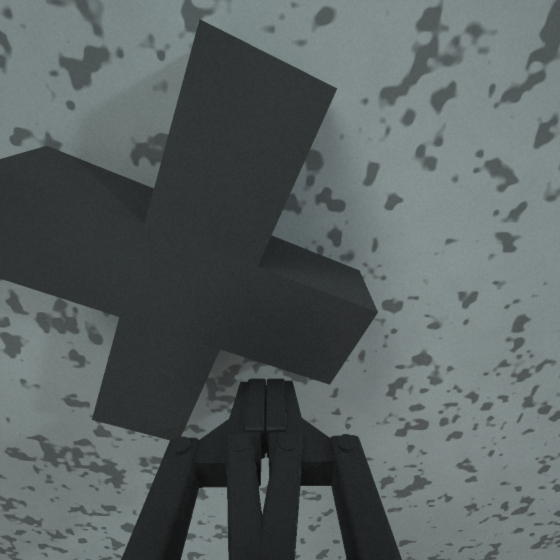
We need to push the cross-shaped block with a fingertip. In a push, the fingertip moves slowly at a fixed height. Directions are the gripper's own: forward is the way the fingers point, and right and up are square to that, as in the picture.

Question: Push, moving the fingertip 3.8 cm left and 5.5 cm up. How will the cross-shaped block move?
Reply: It slides, and turns clockwise by about 30° (seen from above).

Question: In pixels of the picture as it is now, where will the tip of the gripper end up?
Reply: (110, 235)
